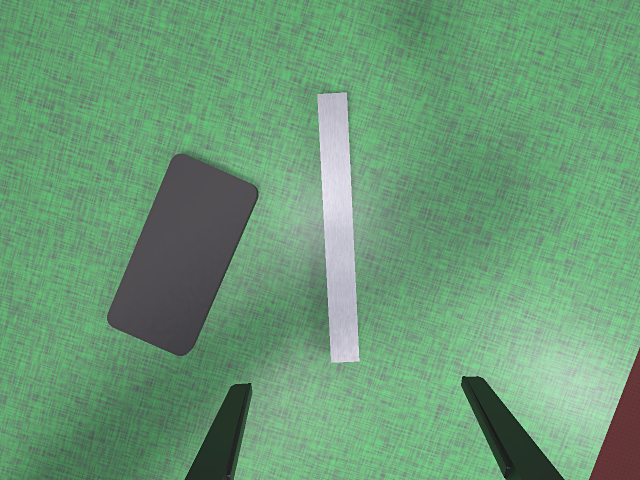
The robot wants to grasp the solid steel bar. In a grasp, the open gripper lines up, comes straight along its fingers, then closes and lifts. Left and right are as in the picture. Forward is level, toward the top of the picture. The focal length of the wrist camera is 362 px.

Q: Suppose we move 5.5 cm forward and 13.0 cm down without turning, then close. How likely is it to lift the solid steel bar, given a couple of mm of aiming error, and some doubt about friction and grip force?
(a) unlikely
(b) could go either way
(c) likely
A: b

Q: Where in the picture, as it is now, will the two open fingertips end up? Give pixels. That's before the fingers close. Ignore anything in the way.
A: (286, 232) and (396, 228)

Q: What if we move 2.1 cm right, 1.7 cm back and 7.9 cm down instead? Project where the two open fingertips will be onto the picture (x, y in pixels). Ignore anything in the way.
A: (312, 353) and (445, 348)

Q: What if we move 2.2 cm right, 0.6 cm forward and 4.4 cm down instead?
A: (313, 335) and (473, 330)

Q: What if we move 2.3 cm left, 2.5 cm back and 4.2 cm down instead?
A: (224, 396) and (382, 391)

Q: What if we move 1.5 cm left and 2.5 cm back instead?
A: (214, 449) and (420, 443)

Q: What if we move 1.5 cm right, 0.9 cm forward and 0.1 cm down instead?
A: (291, 364) and (500, 357)

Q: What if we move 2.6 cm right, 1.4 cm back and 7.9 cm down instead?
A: (320, 349) and (454, 345)

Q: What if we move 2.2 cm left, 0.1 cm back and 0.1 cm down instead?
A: (197, 389) and (404, 383)
